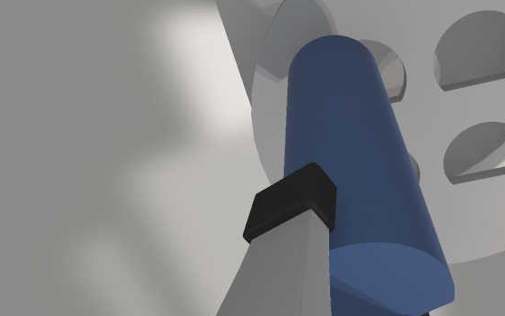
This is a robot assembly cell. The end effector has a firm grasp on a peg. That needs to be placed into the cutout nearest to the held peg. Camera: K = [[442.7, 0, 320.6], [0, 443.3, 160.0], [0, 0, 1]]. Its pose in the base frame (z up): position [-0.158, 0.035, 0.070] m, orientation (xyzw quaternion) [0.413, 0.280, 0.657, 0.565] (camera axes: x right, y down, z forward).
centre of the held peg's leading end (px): (333,79)
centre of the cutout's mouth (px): (361,84)
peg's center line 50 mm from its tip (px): (342,141)
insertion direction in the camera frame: [-0.02, -0.51, 0.86]
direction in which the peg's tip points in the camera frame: [-0.04, -0.58, 0.81]
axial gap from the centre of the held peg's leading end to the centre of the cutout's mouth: 11.2 mm
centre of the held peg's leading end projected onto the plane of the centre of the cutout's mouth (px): (332,70)

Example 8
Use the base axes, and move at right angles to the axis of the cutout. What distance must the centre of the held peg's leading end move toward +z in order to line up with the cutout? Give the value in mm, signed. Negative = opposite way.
+9.9

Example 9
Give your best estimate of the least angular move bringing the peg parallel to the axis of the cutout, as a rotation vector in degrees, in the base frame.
[0, -5, 0]

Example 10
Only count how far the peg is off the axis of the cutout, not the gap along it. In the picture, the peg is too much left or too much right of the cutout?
Too much left

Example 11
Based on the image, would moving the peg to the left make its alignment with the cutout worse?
Yes

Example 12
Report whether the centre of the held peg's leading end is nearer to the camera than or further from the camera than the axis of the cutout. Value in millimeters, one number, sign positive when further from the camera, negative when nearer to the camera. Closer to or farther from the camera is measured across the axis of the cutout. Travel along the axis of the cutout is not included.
-9.8

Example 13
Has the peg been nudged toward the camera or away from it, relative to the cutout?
Toward it

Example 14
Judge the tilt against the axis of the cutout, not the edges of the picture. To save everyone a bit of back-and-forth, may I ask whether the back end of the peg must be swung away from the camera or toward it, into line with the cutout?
Toward

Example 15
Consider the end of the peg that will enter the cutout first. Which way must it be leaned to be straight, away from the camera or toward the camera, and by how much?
Away from the camera, 5°

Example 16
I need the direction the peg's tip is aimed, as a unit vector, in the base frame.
[1.00, 0.00, -0.09]

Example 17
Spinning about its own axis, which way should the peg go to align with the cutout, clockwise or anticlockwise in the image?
It should go clockwise.

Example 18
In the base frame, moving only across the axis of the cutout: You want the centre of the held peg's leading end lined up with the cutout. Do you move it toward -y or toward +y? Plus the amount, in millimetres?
+y, 11.9 mm
